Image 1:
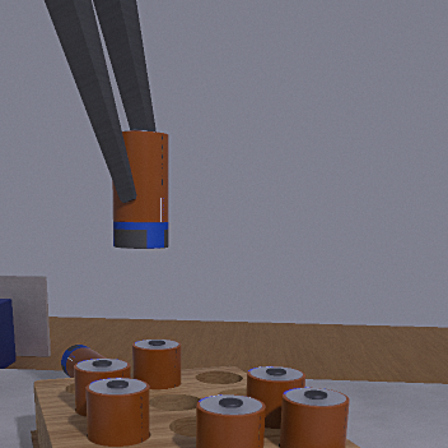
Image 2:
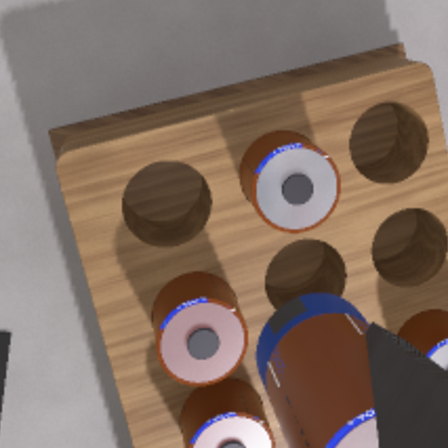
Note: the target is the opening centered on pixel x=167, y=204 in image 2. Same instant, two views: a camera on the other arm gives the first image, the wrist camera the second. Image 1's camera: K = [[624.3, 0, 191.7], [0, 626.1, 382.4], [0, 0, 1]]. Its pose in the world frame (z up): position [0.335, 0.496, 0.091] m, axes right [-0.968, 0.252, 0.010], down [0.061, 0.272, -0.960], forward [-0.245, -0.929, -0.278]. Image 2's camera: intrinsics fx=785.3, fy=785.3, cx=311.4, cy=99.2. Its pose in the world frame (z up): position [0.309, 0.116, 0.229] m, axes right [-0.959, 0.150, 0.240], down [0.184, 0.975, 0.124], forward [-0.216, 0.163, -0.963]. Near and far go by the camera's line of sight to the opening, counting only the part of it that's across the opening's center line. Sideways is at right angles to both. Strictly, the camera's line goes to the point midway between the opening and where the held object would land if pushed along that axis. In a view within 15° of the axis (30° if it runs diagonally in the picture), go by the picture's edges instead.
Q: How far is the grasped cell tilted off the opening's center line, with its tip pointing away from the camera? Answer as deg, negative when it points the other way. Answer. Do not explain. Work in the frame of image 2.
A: 0
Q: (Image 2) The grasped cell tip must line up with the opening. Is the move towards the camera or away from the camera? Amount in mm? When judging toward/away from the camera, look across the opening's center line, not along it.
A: towards, 24.2 mm
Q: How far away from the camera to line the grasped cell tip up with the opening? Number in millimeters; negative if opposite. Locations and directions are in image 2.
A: -24.2
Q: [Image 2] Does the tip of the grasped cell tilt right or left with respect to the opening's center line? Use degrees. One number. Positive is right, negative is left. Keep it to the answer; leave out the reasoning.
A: 0
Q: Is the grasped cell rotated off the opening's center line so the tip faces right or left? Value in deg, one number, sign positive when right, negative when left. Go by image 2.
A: 0
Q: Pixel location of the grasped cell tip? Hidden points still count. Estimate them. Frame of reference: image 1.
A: (141, 247)
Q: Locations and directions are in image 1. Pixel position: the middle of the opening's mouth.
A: (91, 387)
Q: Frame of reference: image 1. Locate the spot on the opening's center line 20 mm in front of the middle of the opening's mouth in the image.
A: (89, 350)
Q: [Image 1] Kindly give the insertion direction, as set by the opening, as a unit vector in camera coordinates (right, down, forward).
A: [-0.01, 0.96, 0.28]
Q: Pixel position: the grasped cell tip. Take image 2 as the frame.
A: (313, 349)
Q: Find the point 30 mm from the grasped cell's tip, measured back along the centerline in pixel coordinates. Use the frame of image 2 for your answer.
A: (353, 418)
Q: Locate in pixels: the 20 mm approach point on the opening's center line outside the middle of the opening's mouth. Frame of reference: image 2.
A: (172, 222)
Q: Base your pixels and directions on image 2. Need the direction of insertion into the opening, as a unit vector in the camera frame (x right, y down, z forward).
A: [-0.24, -0.12, 0.96]
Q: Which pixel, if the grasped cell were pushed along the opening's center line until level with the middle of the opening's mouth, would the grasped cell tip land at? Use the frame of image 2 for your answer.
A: (256, 247)
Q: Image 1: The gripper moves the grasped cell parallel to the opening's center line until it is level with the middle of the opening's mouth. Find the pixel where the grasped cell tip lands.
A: (143, 395)
